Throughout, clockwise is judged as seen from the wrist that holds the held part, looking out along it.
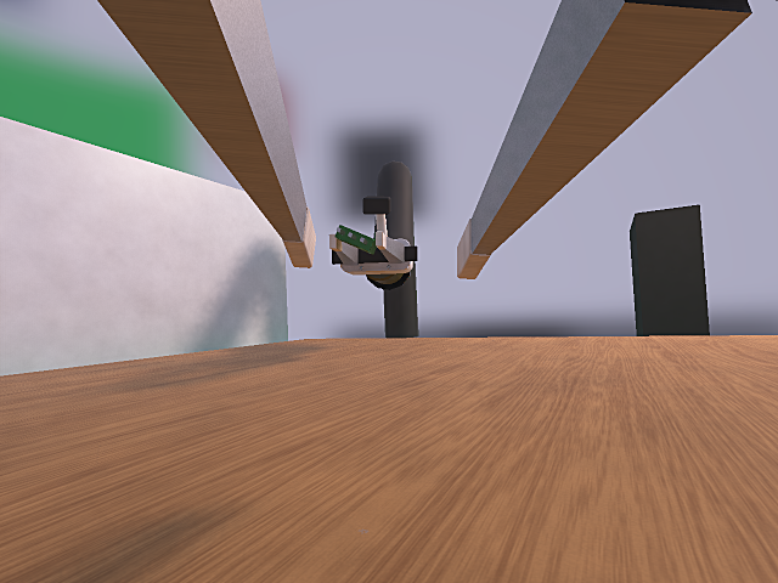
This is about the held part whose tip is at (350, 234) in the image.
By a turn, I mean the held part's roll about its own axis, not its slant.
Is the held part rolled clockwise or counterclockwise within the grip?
counterclockwise

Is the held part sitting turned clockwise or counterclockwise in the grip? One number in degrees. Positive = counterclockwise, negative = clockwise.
+25.4
